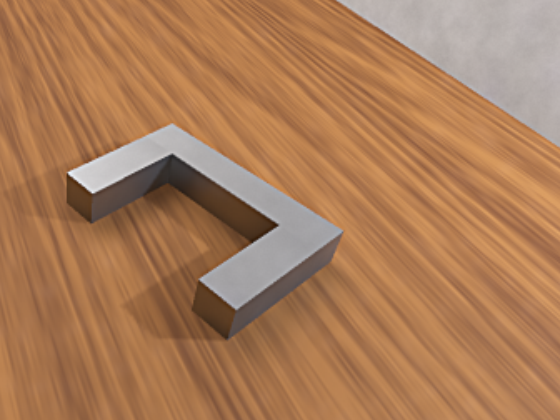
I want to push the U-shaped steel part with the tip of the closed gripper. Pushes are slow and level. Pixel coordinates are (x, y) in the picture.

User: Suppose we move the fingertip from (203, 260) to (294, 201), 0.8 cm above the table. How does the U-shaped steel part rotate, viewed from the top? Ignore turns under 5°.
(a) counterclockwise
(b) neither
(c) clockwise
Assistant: a

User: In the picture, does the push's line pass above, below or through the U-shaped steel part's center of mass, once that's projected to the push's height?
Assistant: Below it

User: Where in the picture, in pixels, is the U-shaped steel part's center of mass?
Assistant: (207, 208)
